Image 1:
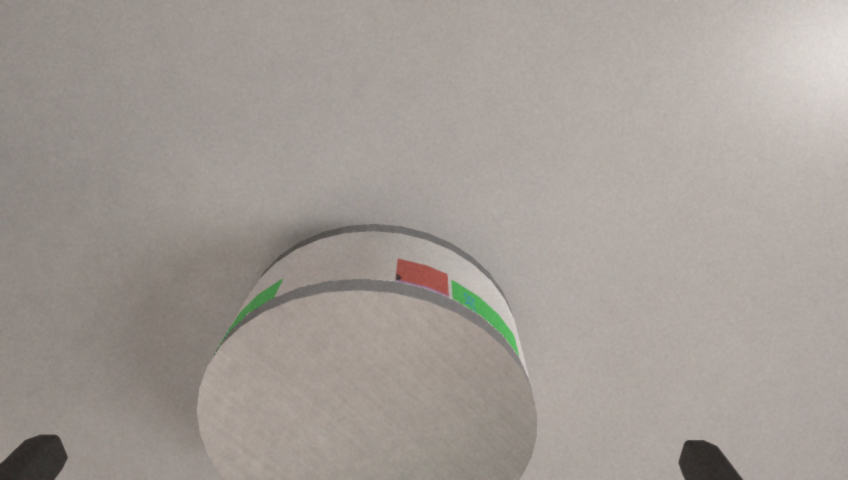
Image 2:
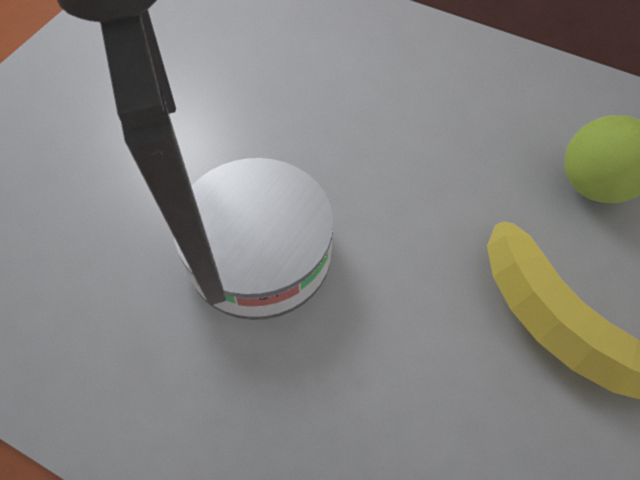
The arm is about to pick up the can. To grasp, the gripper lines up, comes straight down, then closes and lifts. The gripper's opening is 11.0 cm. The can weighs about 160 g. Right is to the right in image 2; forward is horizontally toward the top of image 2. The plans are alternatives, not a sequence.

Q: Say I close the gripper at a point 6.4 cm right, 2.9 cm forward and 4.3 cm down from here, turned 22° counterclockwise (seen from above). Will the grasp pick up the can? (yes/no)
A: no

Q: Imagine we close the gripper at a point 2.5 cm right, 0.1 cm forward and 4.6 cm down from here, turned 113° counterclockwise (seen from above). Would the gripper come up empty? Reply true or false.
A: false

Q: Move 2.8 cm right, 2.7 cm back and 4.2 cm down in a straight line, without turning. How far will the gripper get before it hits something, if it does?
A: About 4.1 cm

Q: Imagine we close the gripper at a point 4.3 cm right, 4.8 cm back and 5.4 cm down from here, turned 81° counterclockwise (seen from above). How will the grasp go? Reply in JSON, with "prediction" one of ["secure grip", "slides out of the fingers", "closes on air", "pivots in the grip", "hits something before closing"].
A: {"prediction": "closes on air"}

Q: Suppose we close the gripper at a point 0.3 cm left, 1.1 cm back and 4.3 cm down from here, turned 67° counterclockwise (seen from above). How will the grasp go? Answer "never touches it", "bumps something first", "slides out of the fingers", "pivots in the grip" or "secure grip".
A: bumps something first

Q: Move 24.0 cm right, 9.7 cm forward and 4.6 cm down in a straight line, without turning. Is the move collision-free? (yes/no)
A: no

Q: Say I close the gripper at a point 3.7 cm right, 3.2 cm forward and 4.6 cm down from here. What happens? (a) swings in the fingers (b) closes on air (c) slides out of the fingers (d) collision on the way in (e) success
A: d

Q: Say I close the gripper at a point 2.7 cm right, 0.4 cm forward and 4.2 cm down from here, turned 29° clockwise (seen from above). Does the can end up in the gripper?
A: Yes.

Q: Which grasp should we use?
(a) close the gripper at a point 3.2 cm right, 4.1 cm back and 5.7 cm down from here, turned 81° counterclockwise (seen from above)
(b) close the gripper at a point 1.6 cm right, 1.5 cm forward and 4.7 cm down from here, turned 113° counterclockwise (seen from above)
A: (b)

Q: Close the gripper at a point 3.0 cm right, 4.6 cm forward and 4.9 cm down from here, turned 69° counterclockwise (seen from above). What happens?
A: A finger catches its edge, and pushes it aside.
